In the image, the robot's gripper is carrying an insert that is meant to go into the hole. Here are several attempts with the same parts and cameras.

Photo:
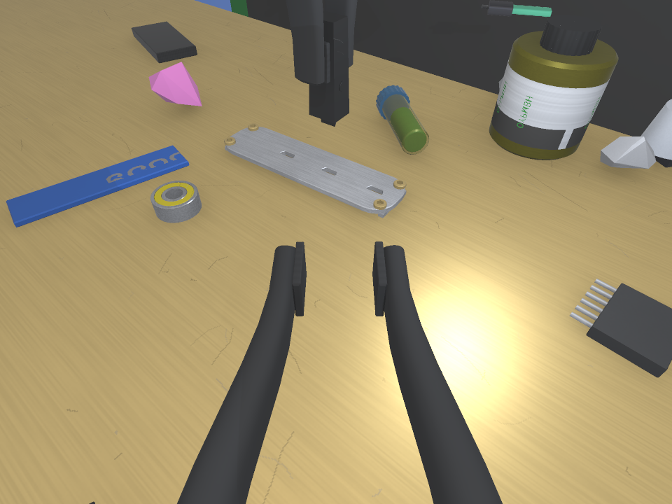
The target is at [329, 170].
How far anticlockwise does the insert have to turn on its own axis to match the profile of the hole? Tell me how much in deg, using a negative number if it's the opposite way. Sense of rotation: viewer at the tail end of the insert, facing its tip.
0
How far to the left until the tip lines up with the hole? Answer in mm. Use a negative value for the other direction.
0.0

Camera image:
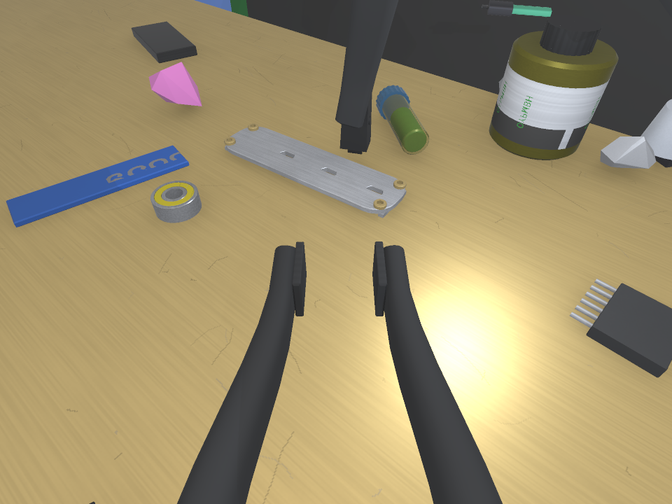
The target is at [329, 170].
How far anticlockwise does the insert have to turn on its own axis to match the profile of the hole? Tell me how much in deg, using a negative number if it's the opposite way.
-21
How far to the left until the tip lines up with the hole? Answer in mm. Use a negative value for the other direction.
+14.5

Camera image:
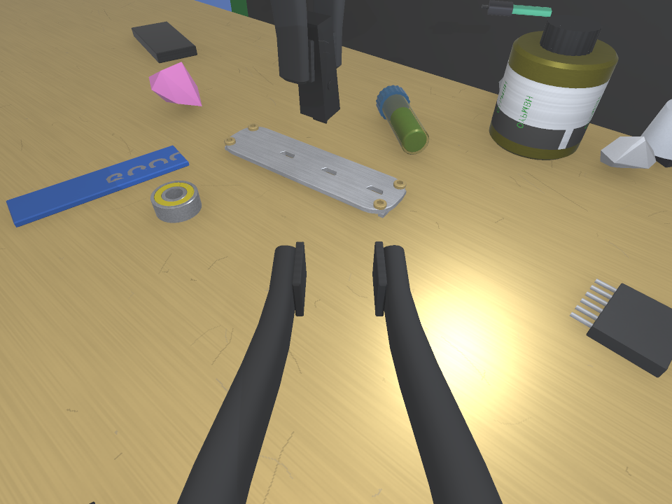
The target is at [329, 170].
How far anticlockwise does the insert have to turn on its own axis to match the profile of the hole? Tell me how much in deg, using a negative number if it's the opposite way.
-1
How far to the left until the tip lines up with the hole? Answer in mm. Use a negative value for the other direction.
-4.2

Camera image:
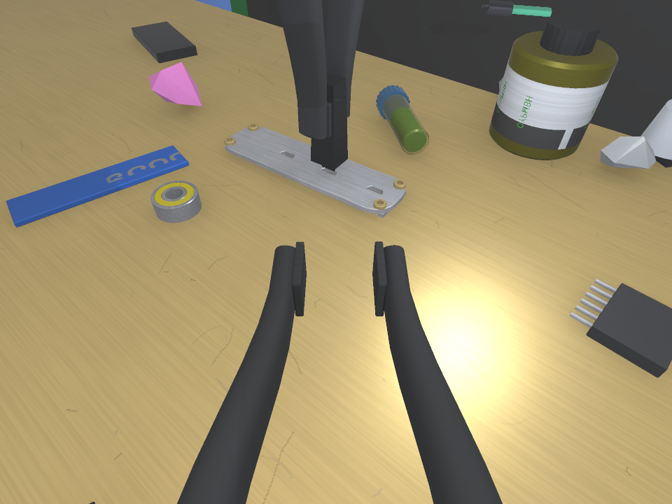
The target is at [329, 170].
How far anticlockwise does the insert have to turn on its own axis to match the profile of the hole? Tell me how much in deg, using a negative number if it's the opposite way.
0
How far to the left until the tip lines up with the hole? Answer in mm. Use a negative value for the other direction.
-0.1

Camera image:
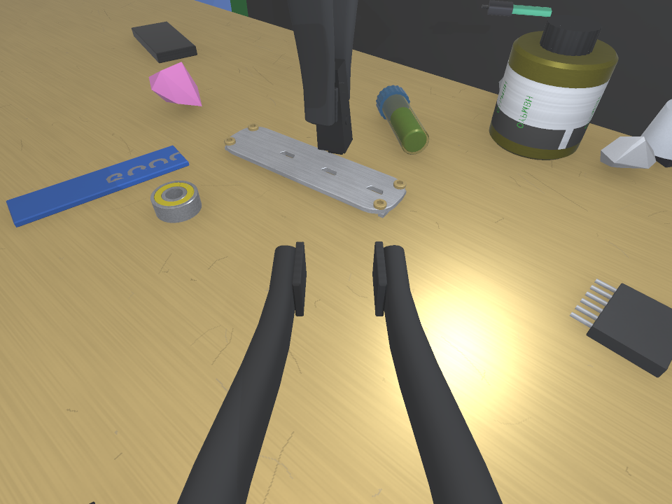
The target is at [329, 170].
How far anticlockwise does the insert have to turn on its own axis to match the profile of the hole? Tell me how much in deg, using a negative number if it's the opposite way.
-15
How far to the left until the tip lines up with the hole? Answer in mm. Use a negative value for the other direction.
+3.6

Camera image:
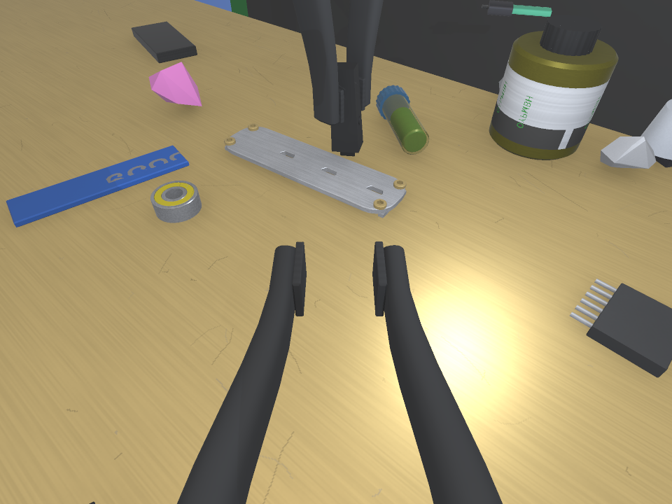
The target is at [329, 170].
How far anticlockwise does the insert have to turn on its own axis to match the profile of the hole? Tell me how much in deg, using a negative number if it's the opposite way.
-21
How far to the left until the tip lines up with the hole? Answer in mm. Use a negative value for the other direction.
+10.4

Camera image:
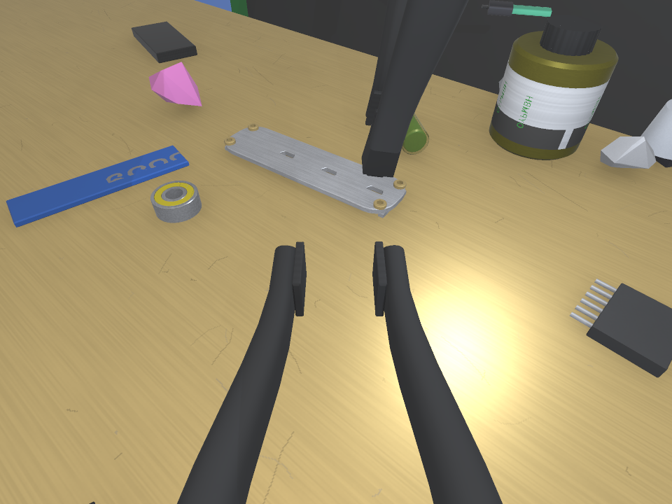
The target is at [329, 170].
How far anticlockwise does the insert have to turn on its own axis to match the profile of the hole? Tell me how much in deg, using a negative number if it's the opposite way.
-36
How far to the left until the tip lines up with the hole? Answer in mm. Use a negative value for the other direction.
+24.5

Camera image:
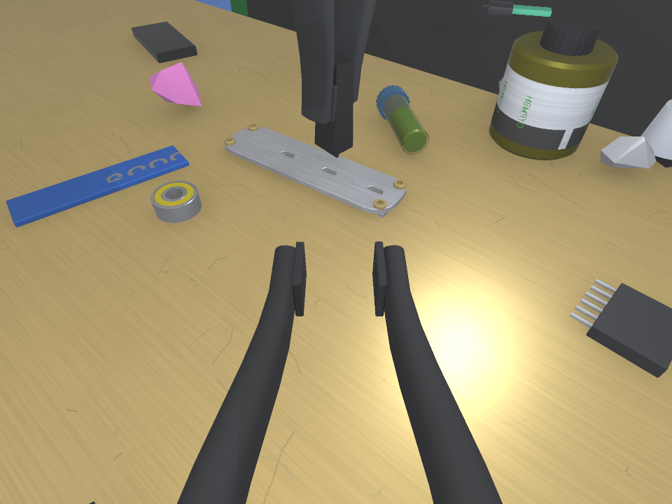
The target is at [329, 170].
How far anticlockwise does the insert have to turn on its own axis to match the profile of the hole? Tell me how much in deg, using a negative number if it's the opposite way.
+12
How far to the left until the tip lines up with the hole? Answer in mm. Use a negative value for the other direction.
+2.1
